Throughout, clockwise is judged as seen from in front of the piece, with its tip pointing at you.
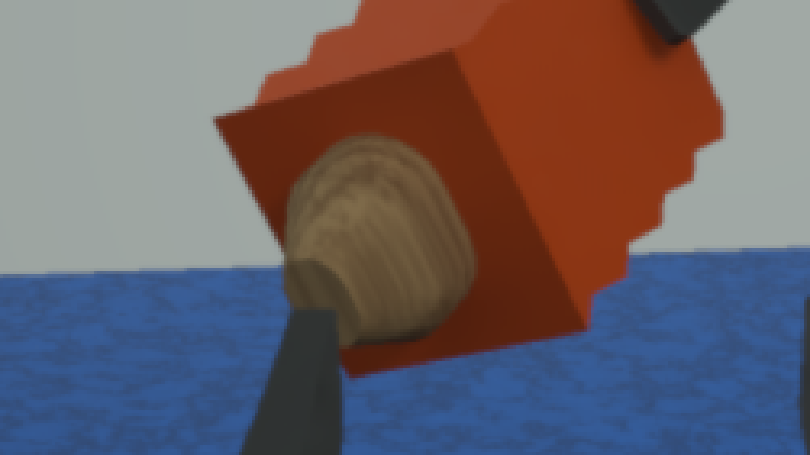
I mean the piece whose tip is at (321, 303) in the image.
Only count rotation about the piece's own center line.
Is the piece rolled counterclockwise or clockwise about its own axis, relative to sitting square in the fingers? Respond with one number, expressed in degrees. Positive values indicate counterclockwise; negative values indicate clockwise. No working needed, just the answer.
-16

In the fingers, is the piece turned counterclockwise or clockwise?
Clockwise
